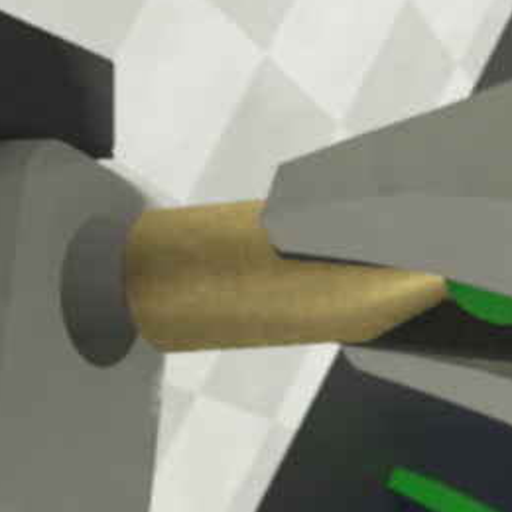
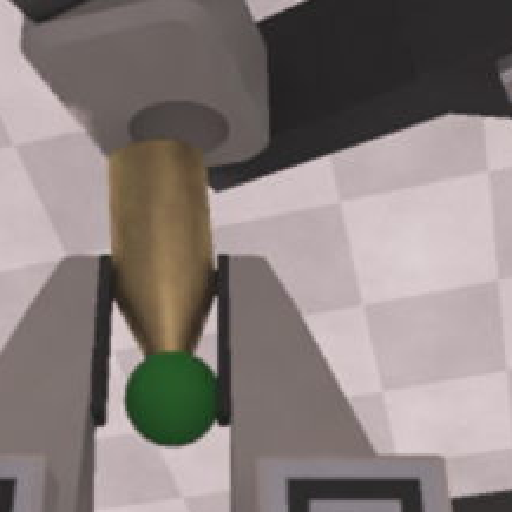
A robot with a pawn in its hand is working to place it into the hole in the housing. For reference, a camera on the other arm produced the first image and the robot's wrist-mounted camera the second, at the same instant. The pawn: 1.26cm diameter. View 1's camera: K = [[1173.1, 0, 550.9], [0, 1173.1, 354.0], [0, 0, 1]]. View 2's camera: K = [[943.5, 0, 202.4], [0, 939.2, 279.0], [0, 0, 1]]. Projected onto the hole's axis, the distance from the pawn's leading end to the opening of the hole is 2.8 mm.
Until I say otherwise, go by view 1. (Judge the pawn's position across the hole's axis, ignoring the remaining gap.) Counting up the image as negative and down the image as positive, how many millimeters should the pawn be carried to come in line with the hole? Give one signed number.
+0.9 mm

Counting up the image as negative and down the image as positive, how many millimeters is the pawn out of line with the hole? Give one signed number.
-0.9 mm

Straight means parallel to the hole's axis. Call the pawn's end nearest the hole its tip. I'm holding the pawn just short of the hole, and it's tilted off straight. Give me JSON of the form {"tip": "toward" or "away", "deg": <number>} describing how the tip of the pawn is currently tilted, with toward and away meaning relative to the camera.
{"tip": "away", "deg": 3}

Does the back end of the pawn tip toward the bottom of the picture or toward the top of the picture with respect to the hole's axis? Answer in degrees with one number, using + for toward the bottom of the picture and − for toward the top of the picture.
-4

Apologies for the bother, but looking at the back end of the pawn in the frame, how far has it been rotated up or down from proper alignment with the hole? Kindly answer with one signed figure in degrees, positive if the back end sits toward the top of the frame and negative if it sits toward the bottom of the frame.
+4°

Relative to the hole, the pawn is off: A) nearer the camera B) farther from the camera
B

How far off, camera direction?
4.0 mm too far from the camera.
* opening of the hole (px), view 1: [105, 292]
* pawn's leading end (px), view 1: [160, 281]
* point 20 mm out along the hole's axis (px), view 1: [330, 294]
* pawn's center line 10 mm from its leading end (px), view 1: [265, 273]
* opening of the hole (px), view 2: [179, 130]
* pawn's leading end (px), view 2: [155, 161]
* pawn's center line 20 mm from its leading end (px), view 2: [166, 305]
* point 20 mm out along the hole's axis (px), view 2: [177, 272]
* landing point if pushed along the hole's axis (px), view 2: [156, 142]
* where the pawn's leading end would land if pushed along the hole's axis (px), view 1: [131, 281]

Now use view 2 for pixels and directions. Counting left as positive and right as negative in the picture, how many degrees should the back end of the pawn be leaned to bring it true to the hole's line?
5°

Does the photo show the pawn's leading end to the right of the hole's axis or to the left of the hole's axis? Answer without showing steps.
left

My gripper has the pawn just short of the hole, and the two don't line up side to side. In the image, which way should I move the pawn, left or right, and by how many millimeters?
Right, 2.9 mm
